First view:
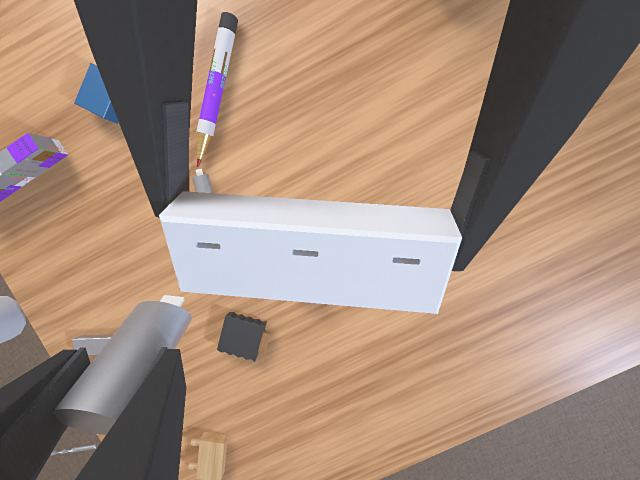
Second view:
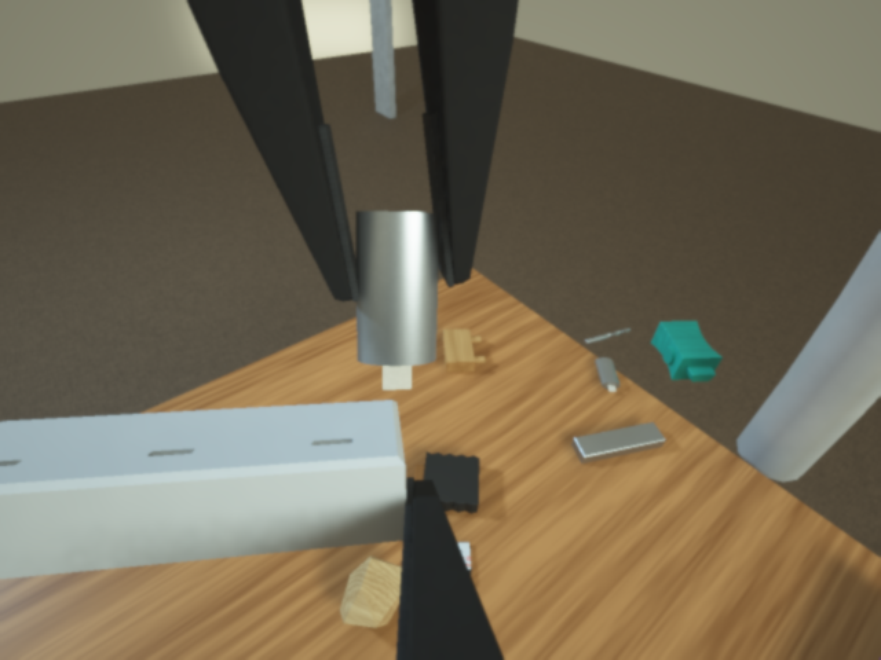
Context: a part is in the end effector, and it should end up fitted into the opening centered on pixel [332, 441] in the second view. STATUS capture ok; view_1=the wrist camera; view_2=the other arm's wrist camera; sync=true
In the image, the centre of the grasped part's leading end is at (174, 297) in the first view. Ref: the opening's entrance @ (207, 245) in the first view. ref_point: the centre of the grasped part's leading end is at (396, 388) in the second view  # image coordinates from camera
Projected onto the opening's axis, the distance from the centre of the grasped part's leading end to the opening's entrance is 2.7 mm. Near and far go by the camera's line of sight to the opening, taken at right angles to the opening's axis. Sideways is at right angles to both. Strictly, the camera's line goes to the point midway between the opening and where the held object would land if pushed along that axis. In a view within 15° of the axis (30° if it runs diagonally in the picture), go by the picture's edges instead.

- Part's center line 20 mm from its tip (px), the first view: (138, 351)
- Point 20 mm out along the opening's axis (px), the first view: (176, 295)
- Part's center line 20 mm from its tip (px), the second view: (397, 300)
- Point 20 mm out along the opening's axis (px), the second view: (326, 336)
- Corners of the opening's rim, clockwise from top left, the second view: (312, 440), (353, 438), (352, 442), (311, 445)
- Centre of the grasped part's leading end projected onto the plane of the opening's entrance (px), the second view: (397, 399)
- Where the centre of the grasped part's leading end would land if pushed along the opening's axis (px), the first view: (178, 291)
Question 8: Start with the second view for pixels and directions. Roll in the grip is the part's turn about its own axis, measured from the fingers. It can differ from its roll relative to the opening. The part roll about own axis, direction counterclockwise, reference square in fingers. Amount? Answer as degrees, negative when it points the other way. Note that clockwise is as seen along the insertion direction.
1
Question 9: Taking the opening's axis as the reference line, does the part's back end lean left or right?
Right
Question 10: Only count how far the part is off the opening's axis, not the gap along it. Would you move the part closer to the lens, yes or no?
Yes
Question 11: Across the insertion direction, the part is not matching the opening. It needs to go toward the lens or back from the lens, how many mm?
Toward the lens, 18.6 mm.
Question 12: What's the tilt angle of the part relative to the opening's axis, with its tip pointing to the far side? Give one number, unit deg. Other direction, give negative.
0
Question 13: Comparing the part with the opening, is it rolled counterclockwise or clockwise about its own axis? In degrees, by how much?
0°
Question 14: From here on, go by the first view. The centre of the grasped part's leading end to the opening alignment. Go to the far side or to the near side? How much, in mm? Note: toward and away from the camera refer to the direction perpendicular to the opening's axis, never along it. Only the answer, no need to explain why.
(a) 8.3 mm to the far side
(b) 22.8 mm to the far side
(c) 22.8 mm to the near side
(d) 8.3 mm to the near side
c
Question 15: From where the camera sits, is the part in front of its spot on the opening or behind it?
behind
